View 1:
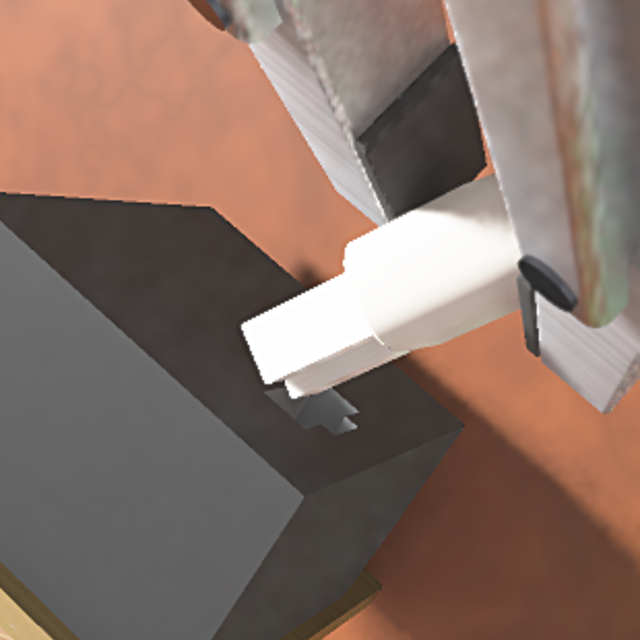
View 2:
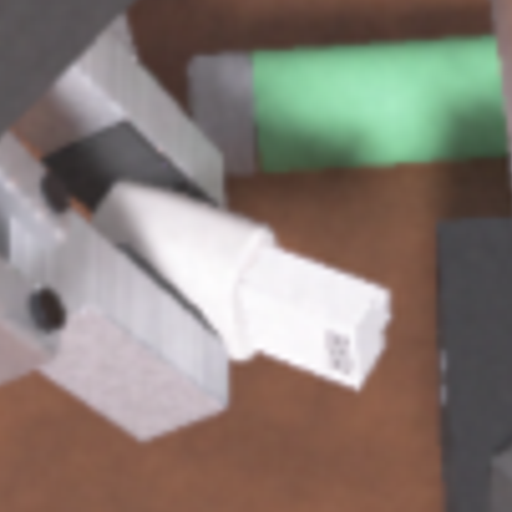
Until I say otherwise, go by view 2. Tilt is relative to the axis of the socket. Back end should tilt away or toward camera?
toward

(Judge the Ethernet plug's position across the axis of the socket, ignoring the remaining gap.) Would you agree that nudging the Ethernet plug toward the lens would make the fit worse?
Yes

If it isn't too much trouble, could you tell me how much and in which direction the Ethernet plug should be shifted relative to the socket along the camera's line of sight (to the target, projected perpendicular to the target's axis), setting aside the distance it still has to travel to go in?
9.7 mm away from the camera

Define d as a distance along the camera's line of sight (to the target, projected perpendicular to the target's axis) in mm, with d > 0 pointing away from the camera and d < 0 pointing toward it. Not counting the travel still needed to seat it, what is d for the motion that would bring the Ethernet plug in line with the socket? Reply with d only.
9.7

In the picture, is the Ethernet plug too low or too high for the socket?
It's too high in the picture.

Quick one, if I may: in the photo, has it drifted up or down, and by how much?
Up, 5.5 mm

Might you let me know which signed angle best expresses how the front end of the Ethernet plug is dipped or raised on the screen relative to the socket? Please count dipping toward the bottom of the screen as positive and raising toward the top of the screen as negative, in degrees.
+22.4°
